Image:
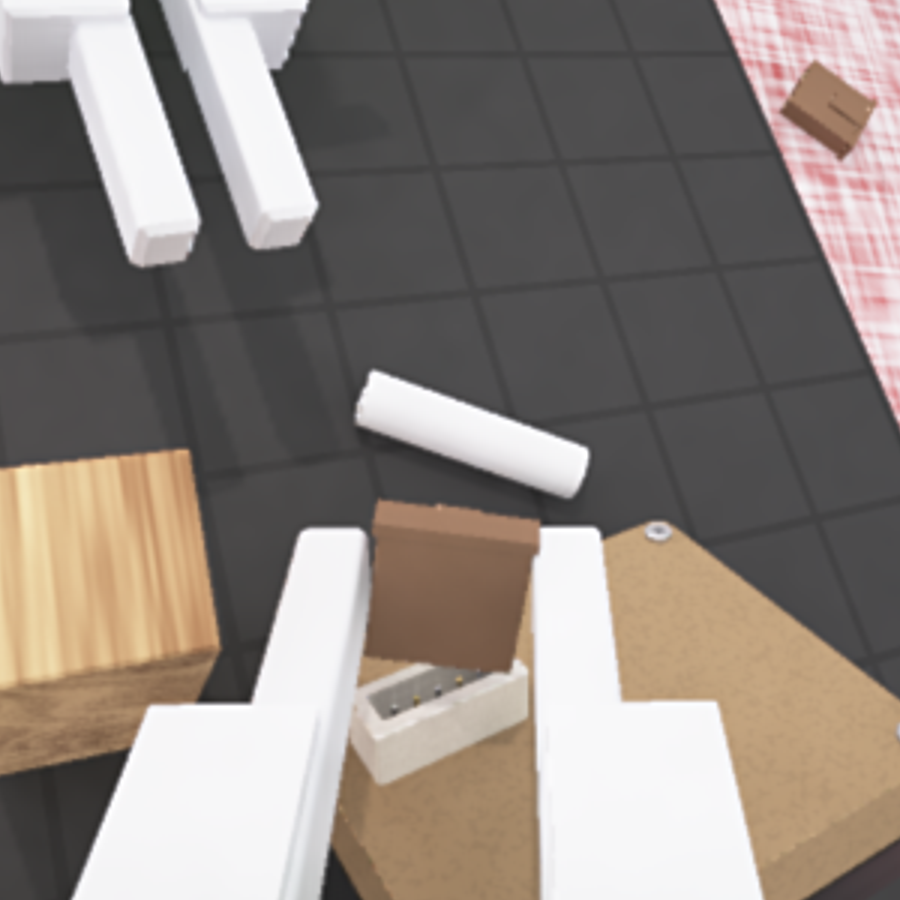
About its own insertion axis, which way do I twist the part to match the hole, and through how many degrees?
Counterclockwise, through 32 degrees.

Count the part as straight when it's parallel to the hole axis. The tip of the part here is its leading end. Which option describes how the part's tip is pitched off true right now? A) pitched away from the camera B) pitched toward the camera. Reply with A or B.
B

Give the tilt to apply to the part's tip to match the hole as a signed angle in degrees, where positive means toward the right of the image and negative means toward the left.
+10°

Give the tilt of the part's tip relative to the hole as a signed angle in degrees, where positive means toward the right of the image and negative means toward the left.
-10°

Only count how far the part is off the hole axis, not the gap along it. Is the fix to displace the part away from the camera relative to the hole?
Yes

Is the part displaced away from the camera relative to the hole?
No
